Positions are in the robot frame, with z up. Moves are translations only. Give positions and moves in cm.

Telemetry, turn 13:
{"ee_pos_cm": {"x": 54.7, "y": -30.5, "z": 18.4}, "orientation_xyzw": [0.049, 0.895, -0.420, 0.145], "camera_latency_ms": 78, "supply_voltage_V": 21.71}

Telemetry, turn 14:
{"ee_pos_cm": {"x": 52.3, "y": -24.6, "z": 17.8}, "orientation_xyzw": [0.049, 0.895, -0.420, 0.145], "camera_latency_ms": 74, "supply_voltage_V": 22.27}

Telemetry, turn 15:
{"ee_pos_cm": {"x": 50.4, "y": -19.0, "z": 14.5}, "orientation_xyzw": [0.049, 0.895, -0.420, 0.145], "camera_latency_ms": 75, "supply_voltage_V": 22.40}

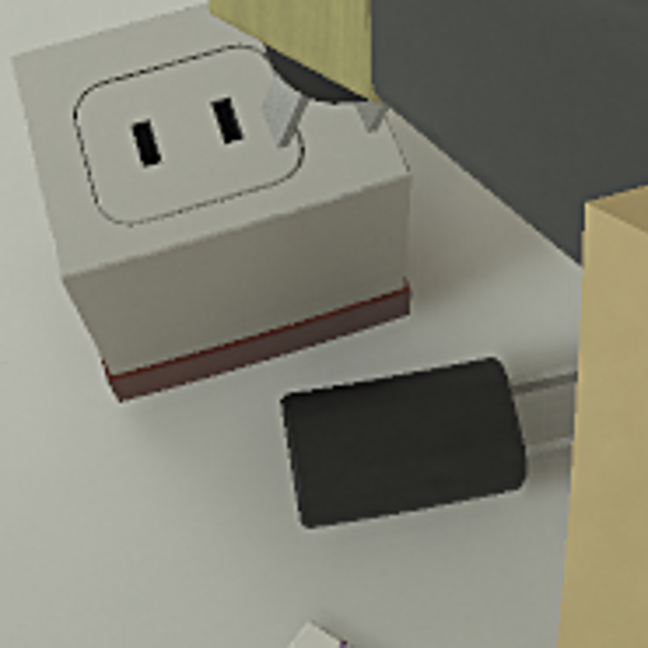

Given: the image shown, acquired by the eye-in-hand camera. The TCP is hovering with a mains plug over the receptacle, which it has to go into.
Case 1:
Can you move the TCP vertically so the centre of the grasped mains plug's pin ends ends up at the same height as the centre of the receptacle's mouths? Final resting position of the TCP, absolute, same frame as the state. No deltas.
{"x": 50.4, "y": -19.0, "z": 12.1}

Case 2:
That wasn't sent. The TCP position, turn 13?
{"x": 54.7, "y": -30.5, "z": 18.4}

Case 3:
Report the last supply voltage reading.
22.40 V
